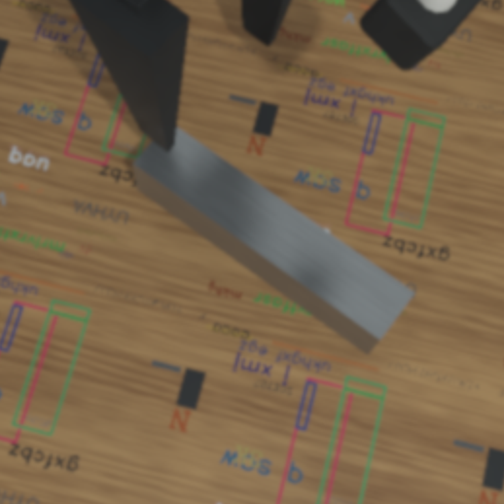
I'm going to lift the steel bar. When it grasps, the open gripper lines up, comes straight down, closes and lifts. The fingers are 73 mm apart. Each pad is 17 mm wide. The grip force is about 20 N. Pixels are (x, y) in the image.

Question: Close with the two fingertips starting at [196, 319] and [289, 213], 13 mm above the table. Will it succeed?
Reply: Yes.
